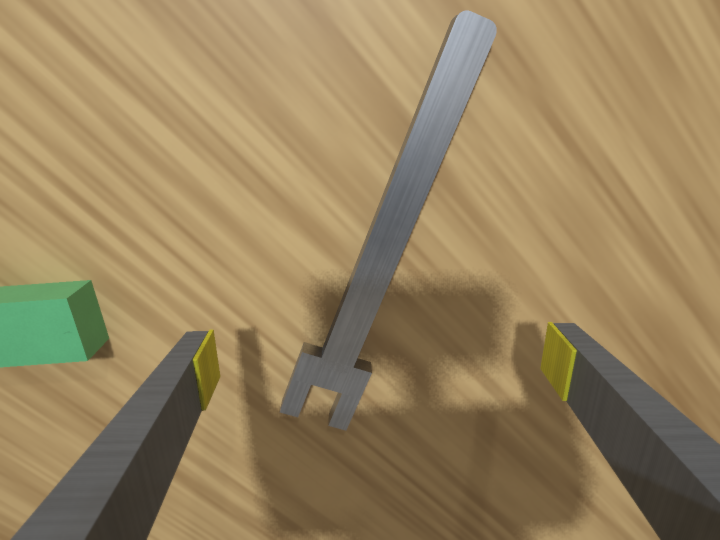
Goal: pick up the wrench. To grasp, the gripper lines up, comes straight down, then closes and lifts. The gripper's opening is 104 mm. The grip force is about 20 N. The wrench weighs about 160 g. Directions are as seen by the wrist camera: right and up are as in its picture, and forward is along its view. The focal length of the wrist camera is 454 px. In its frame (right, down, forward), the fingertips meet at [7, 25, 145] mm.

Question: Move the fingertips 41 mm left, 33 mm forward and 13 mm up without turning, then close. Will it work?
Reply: Yes.

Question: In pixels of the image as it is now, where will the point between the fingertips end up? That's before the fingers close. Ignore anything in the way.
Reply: [274, 301]

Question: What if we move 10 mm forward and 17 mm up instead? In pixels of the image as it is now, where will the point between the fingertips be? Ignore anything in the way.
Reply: [380, 295]

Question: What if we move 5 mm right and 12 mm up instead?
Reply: [396, 311]

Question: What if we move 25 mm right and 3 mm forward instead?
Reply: [459, 347]

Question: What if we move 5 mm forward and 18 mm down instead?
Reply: [381, 401]

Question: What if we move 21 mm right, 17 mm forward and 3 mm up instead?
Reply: [437, 331]

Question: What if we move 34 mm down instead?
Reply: [381, 455]

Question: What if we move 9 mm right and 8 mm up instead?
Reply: [409, 322]
